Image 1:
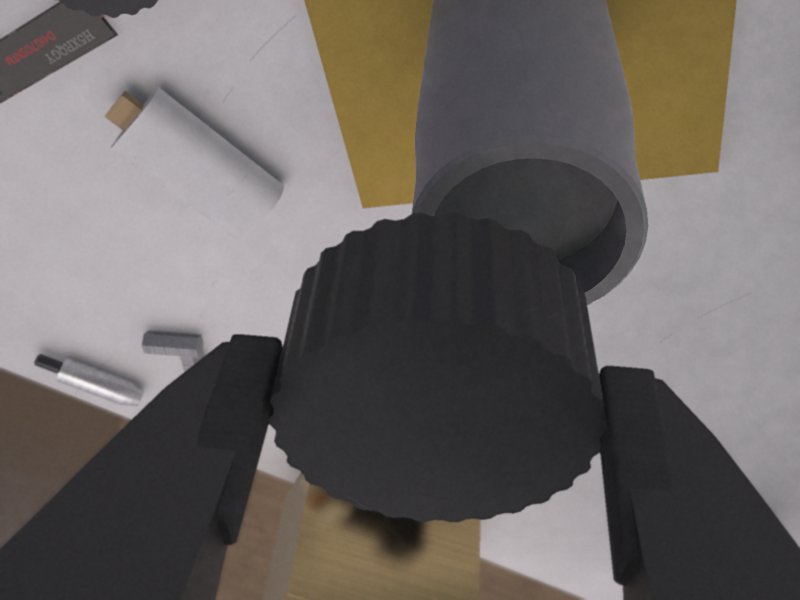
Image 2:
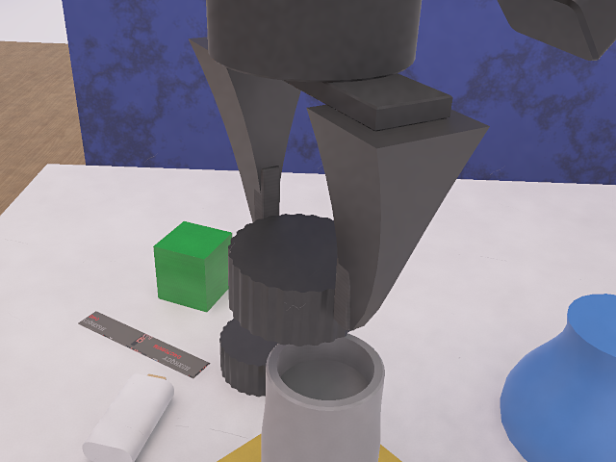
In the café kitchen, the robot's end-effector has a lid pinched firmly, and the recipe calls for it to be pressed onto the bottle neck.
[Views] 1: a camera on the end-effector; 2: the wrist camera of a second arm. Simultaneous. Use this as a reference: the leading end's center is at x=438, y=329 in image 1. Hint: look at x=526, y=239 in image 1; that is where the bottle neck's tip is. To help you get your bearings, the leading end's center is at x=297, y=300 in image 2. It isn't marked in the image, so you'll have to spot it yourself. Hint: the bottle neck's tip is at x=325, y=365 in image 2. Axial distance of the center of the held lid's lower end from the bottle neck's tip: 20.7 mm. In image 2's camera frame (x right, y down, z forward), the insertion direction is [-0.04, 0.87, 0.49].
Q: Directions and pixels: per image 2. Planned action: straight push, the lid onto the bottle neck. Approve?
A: Not yet. Move the lid 11.3 mm right and 10.5 mm towards the camera. Then slide it straight on.
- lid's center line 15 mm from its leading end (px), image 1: x=436, y=398
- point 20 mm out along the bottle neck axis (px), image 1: x=529, y=316
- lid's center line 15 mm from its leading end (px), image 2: x=299, y=266
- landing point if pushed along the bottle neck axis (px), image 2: x=296, y=344
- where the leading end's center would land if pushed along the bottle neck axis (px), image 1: x=444, y=250

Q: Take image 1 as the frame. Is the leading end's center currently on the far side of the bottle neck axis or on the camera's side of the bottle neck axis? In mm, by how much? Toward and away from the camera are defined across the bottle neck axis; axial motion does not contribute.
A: 2.7 mm to the far side

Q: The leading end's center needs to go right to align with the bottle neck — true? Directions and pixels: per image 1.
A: yes

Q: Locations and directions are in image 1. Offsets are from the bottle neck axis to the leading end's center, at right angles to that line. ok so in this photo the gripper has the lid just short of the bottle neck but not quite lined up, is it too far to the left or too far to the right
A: too far to the left
